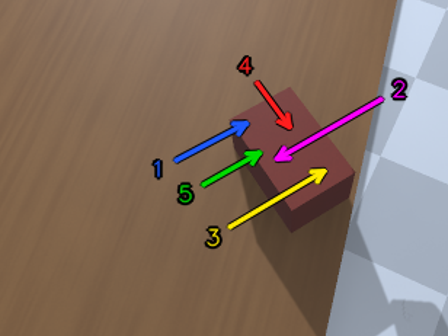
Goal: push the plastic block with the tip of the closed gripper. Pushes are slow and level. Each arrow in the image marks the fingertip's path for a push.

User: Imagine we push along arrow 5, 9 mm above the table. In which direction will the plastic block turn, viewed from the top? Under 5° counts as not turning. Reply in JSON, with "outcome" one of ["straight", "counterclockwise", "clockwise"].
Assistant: {"outcome": "clockwise"}
